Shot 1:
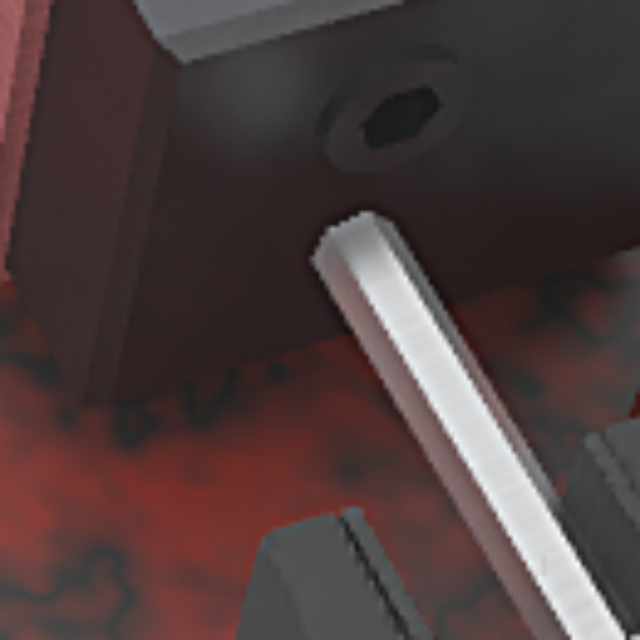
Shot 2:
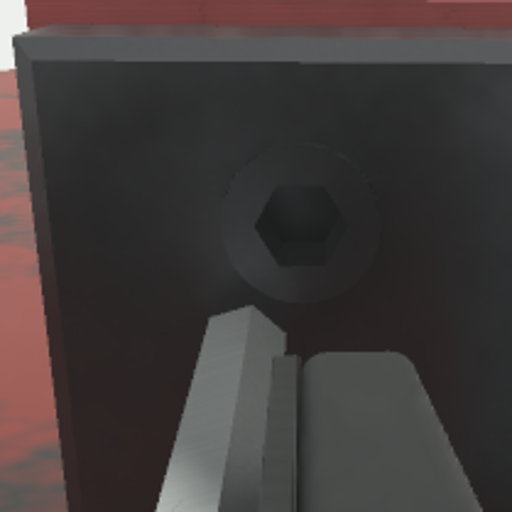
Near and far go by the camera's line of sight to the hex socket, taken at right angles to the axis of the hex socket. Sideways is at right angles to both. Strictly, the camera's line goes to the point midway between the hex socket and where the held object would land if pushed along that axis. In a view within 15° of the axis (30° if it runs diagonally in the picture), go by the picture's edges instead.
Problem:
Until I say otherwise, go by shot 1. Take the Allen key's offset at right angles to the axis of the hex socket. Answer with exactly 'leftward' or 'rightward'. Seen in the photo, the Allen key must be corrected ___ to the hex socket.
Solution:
rightward

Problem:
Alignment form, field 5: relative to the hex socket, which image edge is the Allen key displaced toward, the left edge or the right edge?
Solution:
Left edge

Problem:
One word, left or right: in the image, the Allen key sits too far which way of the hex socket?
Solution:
left

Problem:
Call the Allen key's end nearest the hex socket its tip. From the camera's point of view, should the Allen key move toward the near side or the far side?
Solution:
Toward the near side.

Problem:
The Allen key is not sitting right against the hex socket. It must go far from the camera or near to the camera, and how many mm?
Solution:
Near to the camera, by 5.9 mm.

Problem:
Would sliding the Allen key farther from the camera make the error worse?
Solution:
Yes

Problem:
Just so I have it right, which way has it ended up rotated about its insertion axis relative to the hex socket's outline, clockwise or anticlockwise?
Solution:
Anticlockwise

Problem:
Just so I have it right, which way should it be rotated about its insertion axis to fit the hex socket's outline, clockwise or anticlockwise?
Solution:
Clockwise
